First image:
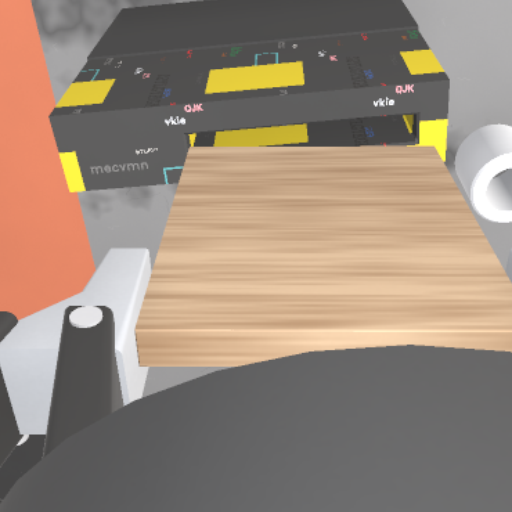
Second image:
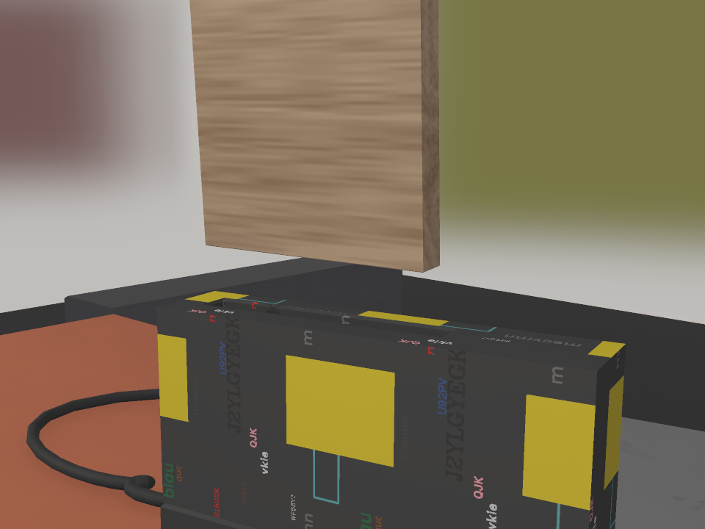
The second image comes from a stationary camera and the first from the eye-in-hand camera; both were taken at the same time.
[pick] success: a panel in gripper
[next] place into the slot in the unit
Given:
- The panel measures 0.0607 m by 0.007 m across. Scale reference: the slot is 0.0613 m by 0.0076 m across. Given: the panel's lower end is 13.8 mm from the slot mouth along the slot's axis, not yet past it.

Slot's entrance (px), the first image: [301, 138]
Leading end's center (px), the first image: [311, 159]
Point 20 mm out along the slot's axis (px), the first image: [303, 170]
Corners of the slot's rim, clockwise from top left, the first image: [185, 135], [417, 115], [416, 142], [189, 161]
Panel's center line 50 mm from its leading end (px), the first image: [322, 252]
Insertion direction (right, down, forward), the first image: [0.01, -0.58, 0.81]
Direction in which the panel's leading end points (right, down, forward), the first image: [0.01, -0.53, 0.85]
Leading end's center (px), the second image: [314, 255]
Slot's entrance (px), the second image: [322, 315]
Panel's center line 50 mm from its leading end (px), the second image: [306, 26]
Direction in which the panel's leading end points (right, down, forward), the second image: [0.03, 0.97, 0.22]
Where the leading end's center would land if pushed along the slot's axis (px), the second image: [314, 314]
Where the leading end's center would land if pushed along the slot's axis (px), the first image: [308, 138]
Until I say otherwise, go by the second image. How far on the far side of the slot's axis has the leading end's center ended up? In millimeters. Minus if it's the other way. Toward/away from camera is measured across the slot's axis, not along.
1.1
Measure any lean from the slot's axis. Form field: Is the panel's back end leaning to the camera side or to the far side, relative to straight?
The back end leans 3° to the camera side.
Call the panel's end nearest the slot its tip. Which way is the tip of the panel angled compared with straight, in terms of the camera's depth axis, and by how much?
Away from the camera, 3°
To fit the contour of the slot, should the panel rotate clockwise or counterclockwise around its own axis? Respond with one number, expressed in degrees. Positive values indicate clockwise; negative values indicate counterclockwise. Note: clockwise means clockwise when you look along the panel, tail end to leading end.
-5
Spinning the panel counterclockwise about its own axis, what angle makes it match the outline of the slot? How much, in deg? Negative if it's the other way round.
5
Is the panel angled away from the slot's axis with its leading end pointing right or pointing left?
Right
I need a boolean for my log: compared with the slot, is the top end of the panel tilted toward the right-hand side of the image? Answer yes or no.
no
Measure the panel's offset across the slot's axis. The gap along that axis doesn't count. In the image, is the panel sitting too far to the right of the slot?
No
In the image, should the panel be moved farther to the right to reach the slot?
Yes
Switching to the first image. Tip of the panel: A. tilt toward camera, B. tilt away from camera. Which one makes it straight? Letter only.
A
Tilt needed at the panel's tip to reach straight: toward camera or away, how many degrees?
Toward, 4°
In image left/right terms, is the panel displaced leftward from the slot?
No
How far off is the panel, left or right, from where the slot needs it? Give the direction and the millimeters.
2.1 mm right
